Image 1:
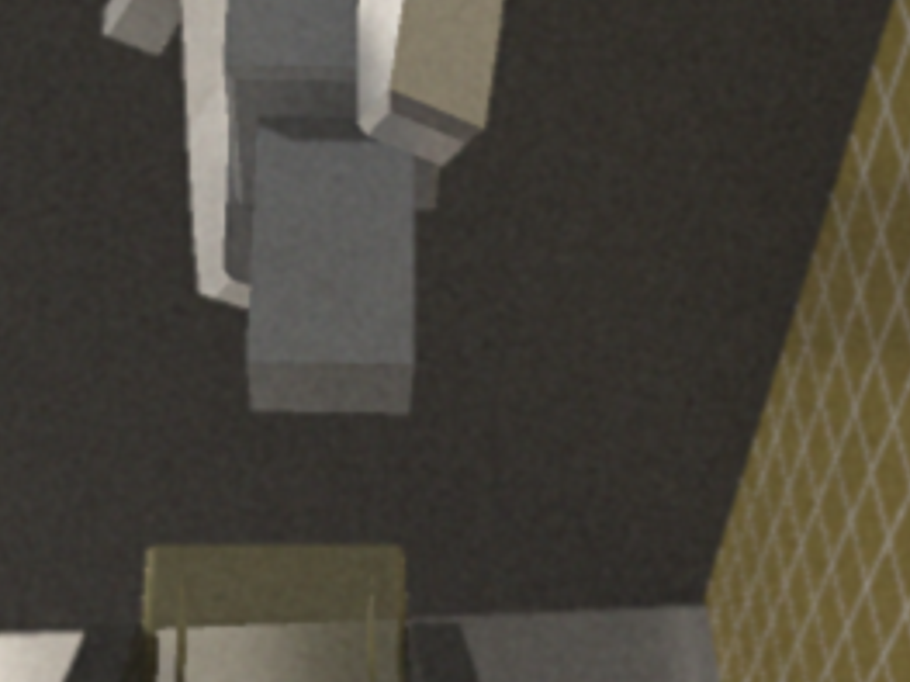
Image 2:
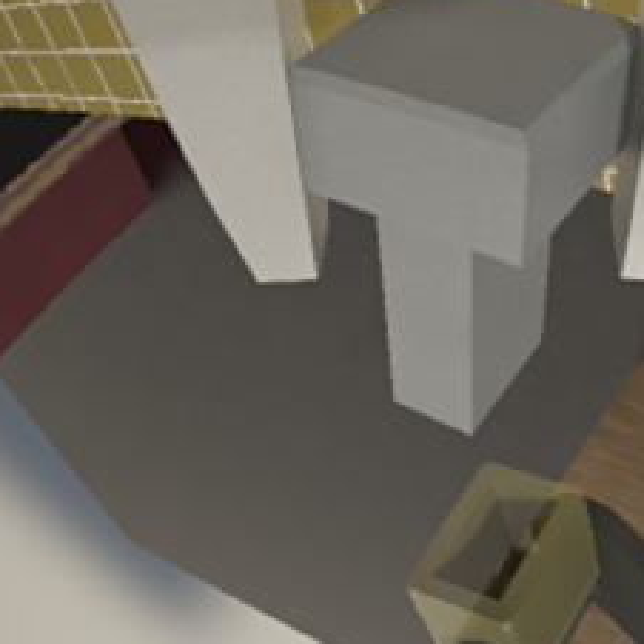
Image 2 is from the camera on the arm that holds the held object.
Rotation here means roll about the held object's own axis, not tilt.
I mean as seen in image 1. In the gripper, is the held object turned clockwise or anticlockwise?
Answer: Anticlockwise

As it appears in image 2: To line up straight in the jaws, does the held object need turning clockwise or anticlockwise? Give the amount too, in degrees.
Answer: 30 degrees anticlockwise

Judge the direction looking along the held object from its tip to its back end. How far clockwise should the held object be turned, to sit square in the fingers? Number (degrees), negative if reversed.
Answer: 30
